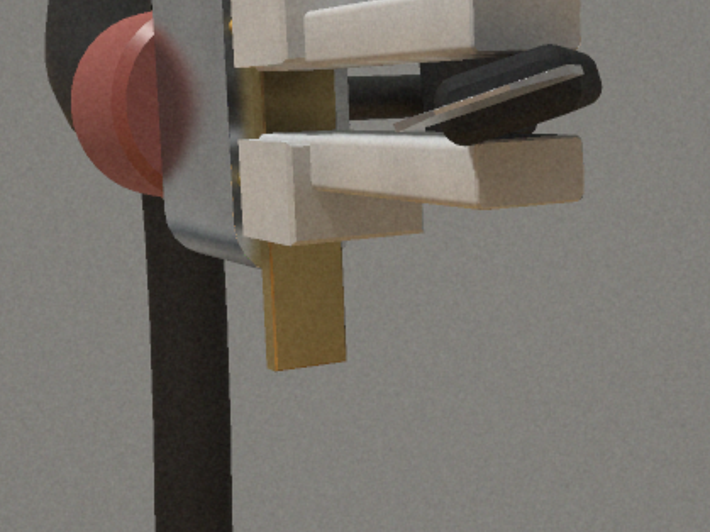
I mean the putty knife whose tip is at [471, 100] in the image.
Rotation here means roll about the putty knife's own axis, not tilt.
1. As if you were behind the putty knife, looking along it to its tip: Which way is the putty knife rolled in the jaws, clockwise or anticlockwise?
Clockwise
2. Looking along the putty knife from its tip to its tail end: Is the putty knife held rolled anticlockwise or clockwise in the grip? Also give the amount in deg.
16° anticlockwise
